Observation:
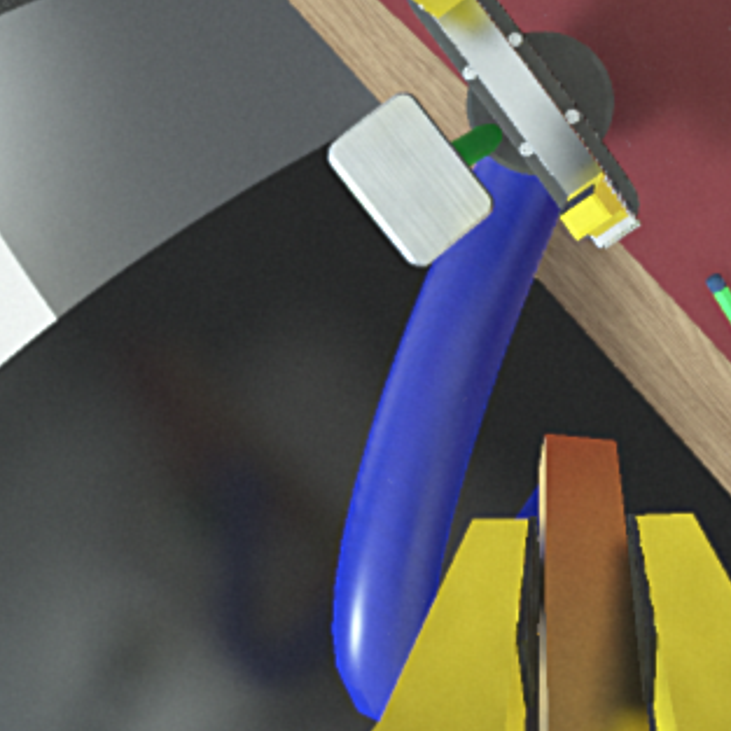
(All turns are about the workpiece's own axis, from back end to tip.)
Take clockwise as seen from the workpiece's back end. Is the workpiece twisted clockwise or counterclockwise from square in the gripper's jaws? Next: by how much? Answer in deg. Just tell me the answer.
11° clockwise
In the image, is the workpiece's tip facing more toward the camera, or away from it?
away
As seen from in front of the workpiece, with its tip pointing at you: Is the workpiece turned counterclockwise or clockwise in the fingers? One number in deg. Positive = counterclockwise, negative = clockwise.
11
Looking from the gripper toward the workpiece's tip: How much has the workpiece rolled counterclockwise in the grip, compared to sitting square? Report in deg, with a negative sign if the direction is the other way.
-11
